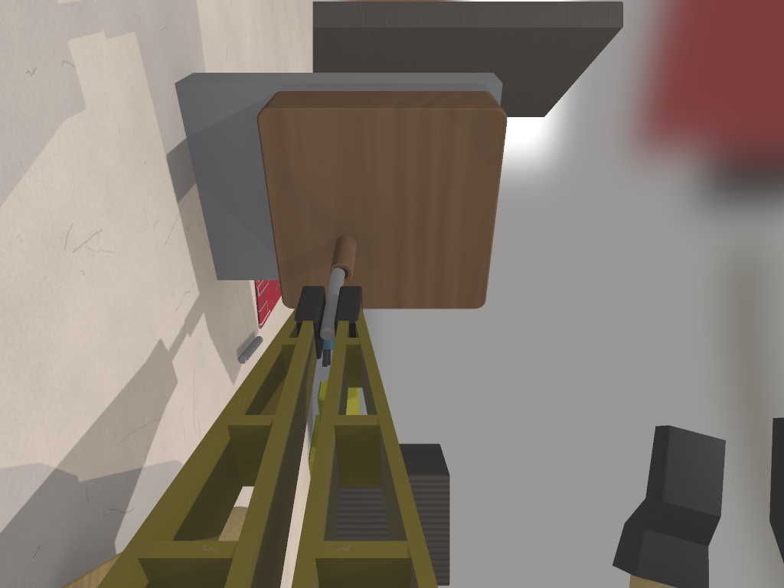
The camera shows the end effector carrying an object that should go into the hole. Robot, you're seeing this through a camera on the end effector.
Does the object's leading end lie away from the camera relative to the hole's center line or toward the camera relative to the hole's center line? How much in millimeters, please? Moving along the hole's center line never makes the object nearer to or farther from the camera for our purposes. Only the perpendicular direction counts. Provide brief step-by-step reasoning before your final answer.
Leading end at (338, 272), hole at (341, 273)
Gap along the axis ≈ 0.1 mm
Pushed straight in, it lands at (338, 272)
Its miss has a component of 0.7 px toward the camera
Scale that way ≈ 2.85 px/mm
Offset = 0.7 / 2.85 = 0.2 mm
Answer: Toward, 0.2 mm
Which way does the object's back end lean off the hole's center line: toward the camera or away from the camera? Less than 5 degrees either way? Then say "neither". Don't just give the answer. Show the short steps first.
Leading end at (338, 272)
30 mm back along its center line: (327, 333)
If it were straight, that would be at (327, 333)
The difference has a component of 0.0 px toward the camera
At about 3.16 px/mm, that's 0.0 / 3.16 = 0.0 mm
Its back end leans asin(0.0 / 30) = 0° that way
Answer: neither
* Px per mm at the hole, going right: 3.4
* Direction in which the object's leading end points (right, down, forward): [0.00, -0.54, 0.84]
